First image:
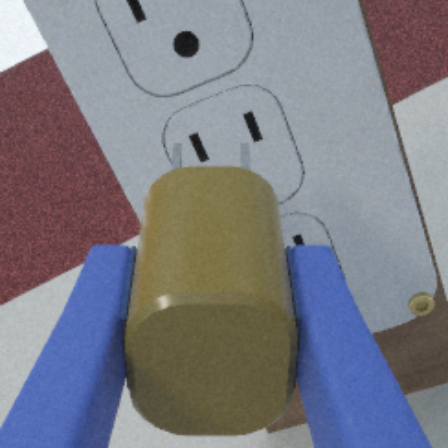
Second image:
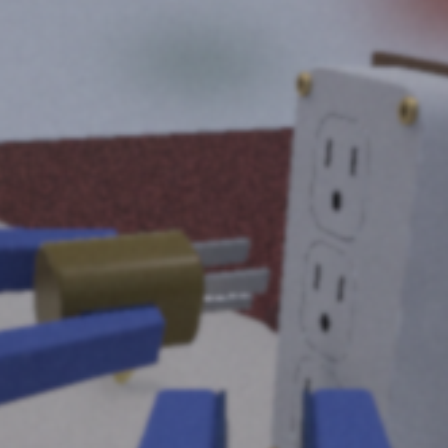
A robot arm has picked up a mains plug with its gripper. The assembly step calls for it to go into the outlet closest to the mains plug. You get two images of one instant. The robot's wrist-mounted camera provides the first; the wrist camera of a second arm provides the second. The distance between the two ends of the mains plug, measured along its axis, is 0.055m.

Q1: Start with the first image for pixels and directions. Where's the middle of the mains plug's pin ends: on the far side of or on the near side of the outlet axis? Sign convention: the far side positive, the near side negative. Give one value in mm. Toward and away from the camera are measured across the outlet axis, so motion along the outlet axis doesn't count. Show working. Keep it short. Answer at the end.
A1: The first image: tip at [211, 181], outlet at [234, 157]
The second image: tip at [253, 281], outlet at [327, 301]
Let g be the gap along the axis, d the offset away from the first image's camera, and s the offset to the right in the first image
s ≈ -4.9 mm
In the first image it looks 4.3 mm out along the axis: 0.41 g + 0.91 d + 0.03 s = 4.3
In the second image it looks 18.7 mm out along the axis: 0.87 g + 0.31 d - 0.38 s = 18.7
Solving: g = 21.0 mm, d = -4.6 mm
Answer: -4.6

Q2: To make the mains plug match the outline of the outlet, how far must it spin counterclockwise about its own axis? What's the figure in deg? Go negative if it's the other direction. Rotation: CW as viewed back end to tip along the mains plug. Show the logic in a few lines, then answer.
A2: Across its tip, its midline runs from [174, 181] to [247, 181]
Matched to the outlet, that would run from [178, 193] to [245, 168]
So it's rolled about 23° clockwise
Answer: 23

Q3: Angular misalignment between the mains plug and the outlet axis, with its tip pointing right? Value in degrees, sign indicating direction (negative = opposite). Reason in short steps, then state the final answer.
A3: Tip at [211, 181]
50 mm back along its center line: [211, 350]
If it were straight, that would be at [207, 337]
The difference has a component of 3.7 px right
At about 7.03 px/mm, that's 3.7 / 7.03 = 0.5 mm
Its back end leans asin(0.5 / 50) = 1° that way, so its tip points left
Answer: -1

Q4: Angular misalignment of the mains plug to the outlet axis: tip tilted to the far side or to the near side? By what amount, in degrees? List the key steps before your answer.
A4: If it were straight, the mains plug would be seen about 26° from end-on
It's seen about 29° from end-on
Its back end leans 29 - 26 = 3° to the far side, so its tip points to the near side
Answer: near side, 3°

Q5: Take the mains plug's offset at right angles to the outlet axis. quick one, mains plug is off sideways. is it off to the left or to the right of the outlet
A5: to the left

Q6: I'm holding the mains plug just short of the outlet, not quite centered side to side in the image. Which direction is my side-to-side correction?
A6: Rightward.
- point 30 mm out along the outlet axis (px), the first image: [236, 223]
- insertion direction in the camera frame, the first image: [0.01, -0.58, 0.81]
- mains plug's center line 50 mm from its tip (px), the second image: [66, 301]
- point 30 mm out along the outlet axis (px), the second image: [225, 308]
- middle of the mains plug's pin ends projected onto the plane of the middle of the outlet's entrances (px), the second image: [323, 277]
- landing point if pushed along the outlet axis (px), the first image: [212, 138]
